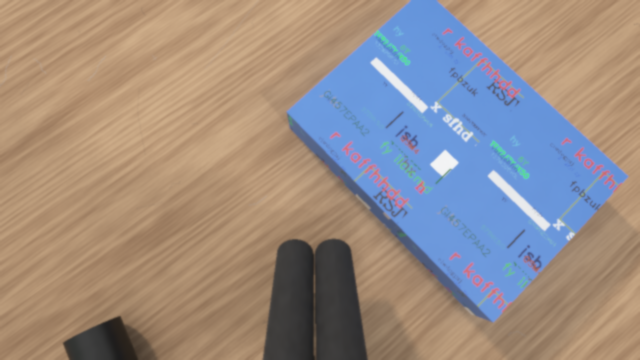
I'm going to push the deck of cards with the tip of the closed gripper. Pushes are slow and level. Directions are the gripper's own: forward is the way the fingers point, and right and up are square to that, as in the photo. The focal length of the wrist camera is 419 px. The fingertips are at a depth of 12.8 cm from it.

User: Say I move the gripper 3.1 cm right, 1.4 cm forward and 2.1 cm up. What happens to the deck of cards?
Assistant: It slides along with almost no turn.

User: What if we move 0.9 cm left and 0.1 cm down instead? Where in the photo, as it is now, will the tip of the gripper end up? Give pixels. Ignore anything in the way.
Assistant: [284, 268]

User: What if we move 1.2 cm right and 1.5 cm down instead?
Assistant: [352, 303]

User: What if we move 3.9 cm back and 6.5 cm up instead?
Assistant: [312, 68]

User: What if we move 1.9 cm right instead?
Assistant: [377, 265]
